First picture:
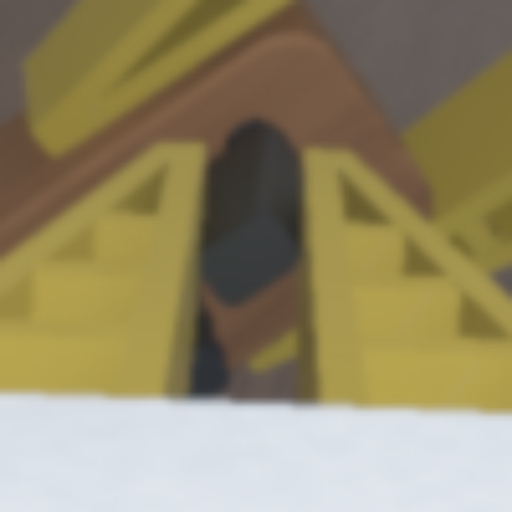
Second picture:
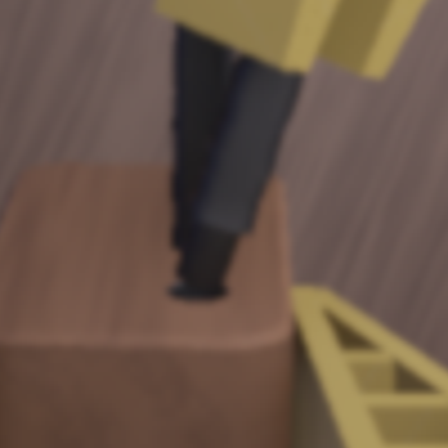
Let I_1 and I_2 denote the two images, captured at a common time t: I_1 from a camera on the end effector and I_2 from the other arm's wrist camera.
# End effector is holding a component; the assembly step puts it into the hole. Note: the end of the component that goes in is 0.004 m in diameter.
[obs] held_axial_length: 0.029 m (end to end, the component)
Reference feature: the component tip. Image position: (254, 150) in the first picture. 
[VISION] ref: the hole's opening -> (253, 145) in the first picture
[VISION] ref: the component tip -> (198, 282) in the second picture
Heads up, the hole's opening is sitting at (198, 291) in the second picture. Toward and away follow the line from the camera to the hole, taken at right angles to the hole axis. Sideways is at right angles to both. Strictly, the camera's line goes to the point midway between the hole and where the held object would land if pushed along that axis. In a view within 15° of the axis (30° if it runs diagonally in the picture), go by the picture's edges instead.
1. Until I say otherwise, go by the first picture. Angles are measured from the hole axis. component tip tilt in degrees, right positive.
7

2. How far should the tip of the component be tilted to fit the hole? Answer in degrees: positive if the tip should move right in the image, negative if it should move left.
-7°

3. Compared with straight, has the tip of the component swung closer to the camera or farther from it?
farther

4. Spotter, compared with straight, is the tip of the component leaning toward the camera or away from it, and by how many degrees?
Away from the camera, 16°
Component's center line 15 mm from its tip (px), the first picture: (251, 202)
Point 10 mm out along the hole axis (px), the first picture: (279, 202)
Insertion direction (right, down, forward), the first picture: [-0.25, -0.35, 0.90]
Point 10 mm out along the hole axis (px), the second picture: (199, 166)
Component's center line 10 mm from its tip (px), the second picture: (239, 161)
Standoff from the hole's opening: 0.7 mm
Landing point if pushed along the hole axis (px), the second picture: (197, 290)
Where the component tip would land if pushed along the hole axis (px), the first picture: (252, 146)

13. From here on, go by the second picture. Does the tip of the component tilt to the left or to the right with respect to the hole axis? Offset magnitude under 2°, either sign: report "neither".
Left

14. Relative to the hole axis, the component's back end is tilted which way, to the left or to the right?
Right
